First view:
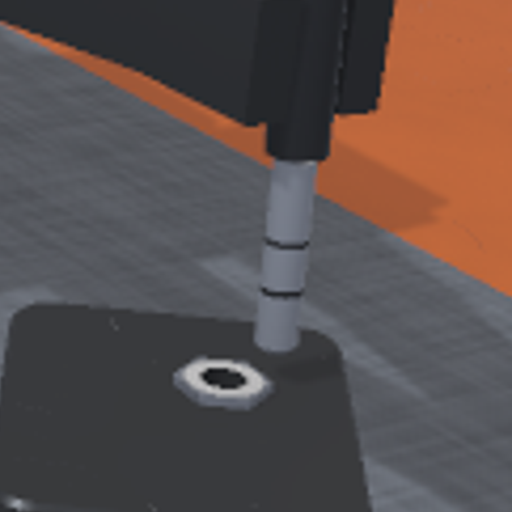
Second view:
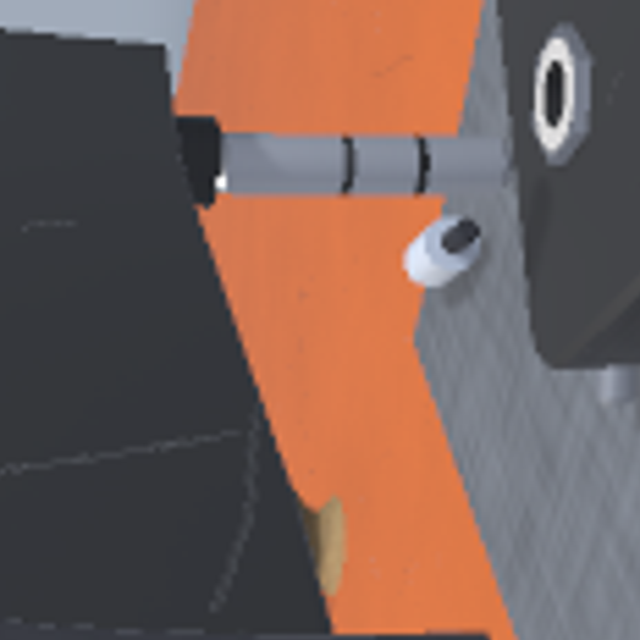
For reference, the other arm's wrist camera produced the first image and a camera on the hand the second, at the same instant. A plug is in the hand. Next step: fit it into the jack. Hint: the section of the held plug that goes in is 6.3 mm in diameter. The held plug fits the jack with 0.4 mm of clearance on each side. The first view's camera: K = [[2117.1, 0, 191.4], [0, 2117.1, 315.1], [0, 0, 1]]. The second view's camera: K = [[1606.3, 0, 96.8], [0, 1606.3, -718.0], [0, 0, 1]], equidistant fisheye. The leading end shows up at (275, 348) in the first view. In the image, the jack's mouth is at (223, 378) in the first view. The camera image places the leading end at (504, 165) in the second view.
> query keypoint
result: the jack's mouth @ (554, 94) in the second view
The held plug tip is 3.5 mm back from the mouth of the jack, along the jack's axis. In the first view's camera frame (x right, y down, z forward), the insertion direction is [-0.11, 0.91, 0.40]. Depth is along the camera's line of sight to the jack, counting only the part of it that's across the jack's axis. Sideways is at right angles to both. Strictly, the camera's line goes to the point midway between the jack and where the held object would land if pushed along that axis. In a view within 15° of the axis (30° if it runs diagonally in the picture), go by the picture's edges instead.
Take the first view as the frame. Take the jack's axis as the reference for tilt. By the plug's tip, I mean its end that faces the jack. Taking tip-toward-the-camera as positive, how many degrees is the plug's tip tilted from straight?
2 degrees
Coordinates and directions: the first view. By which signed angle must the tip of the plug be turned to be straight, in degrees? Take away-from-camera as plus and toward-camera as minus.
+2°
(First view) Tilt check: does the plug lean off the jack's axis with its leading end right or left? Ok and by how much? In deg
2 degrees right
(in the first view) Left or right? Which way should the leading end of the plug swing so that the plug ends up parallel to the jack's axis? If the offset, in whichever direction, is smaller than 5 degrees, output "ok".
ok
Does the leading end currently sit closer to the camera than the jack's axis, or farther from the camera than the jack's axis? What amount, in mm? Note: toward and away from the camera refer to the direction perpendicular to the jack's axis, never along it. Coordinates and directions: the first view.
5.3 mm farther
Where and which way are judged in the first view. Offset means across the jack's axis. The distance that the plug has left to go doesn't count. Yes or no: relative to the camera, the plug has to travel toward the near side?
Yes
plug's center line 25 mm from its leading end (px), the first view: (292, 186)
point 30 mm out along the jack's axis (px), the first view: (249, 185)
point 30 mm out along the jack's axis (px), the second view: (258, 85)
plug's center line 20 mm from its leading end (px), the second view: (312, 165)
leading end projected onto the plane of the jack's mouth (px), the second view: (537, 165)
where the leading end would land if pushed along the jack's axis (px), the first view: (271, 369)
